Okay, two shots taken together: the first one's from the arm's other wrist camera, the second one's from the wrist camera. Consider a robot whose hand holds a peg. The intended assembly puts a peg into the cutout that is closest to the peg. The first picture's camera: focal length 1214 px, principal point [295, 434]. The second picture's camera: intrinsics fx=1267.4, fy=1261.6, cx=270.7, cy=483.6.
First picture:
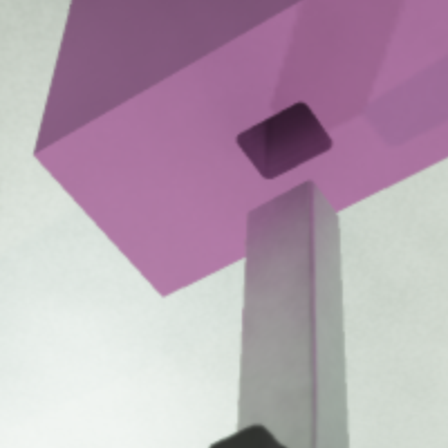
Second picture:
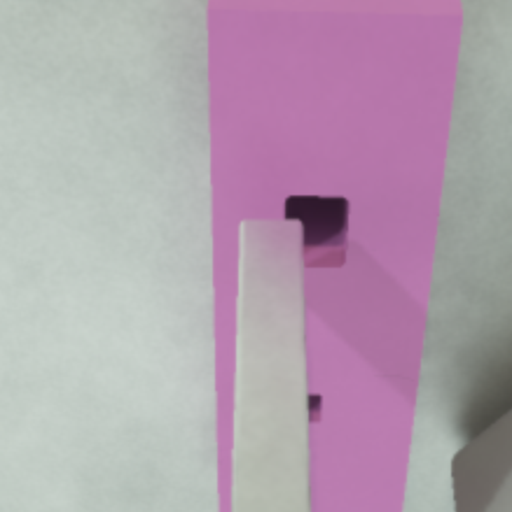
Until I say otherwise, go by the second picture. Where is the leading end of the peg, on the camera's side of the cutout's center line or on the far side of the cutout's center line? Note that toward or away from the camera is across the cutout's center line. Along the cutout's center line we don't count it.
camera's side

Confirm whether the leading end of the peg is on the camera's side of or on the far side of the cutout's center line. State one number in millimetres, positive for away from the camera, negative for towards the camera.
-2
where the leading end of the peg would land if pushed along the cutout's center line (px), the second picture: [273, 217]
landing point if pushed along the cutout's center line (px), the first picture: [293, 178]
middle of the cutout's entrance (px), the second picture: [315, 232]

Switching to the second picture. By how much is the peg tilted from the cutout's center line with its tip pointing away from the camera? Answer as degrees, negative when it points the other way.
-0.9
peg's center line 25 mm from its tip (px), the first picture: [292, 392]
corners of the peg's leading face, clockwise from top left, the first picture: [244, 211], [311, 176], [341, 218], [276, 251]

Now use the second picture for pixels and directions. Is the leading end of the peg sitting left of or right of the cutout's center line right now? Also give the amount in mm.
left, 4 mm
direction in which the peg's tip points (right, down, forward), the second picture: [0.00, -0.71, 0.71]
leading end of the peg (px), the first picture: [293, 214]
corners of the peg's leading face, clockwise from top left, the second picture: [240, 217], [302, 217], [300, 285], [241, 285]
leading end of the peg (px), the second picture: [271, 252]
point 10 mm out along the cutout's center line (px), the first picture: [284, 204]
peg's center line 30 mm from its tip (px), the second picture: [271, 481]
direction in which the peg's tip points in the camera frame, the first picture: [0.00, -0.71, 0.71]
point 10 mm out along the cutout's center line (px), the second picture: [314, 293]
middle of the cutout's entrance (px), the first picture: [284, 141]

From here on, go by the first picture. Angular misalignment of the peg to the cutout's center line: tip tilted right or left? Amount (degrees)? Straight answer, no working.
right, 0.2°
